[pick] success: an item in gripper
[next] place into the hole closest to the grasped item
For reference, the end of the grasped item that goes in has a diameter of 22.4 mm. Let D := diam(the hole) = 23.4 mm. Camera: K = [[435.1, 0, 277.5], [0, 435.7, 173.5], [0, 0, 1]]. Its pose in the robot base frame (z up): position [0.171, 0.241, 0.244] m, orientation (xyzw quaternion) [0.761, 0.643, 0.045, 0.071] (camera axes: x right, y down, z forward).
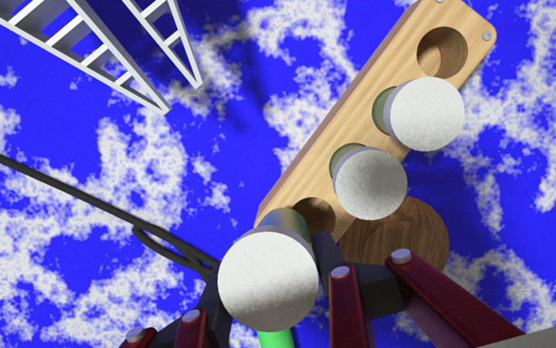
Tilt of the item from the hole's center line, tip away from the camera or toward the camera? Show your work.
Tip at x=283, y=232
50 mm back along its center line: x=275, y=256
If it were straight, that would be at x=281, y=276
The difference has a component of 19.5 px toward the camera
At about 2.82 px/mm, that's 19.5 / 2.82 = 6.9 mm
Its rear end leans asin(6.9 / 50) = 8° that way, so its tip points away from the camera
Answer: Away

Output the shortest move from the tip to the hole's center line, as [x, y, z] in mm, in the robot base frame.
[1.5, 13.8, 0.0]

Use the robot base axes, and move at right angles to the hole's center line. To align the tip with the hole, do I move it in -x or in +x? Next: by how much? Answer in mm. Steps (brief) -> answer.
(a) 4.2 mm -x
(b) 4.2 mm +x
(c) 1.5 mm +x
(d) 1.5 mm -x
Move right ≈ 13.8 mm, along [0.08, 1.00, 0.00]
Move away from the camera ≈ 0.4 mm, along [1.00, -0.08, 0.00]
x: 13.8 × 0.08 + 0.4 × 1.0 = 1.5 mm
Answer: c

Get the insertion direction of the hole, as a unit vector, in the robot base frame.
[0.00, 0.00, -1.00]

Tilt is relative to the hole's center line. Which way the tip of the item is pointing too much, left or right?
It points too much to the right.

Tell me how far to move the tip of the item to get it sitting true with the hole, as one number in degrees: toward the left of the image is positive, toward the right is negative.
2°

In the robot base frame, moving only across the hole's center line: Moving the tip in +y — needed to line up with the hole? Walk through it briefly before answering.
Move right ≈ 13.8 mm, along [0.08, 1.00, 0.00]
Move away from the camera ≈ 0.4 mm, along [1.00, -0.08, 0.00]
y: 13.8 × 1.0 + 0.4 × -0.08 = 13.8 mm
Answer: Yes

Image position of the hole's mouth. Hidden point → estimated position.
x=311, y=220

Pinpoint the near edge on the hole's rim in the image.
x=310, y=197

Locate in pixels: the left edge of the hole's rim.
x=288, y=222

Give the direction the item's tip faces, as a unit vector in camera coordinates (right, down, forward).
[0.06, -0.03, 1.00]

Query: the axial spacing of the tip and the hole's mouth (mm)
16.9

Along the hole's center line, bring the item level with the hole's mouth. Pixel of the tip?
x=283, y=221

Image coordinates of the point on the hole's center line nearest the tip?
x=314, y=230
